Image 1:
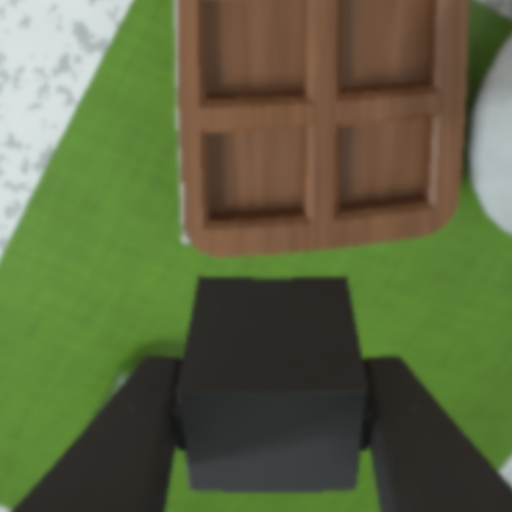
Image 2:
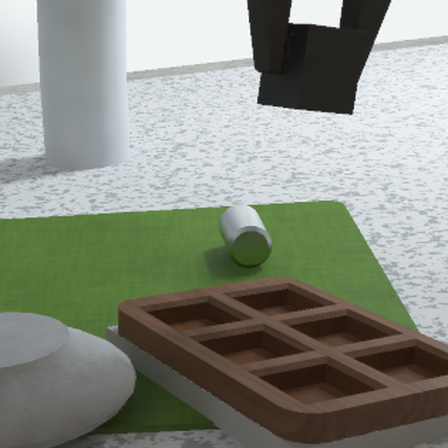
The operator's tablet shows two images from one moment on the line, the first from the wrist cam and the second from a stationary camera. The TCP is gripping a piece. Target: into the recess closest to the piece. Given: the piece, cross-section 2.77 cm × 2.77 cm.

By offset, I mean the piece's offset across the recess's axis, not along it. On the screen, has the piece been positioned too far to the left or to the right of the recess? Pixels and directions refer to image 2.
It has been positioned too far to the right.
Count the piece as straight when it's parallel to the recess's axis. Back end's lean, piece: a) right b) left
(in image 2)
a
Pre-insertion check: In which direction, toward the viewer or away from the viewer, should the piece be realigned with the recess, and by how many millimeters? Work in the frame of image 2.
Toward the viewer, 4.7 mm
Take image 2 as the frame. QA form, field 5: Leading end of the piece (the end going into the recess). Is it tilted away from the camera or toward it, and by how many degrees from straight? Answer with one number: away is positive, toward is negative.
-8°
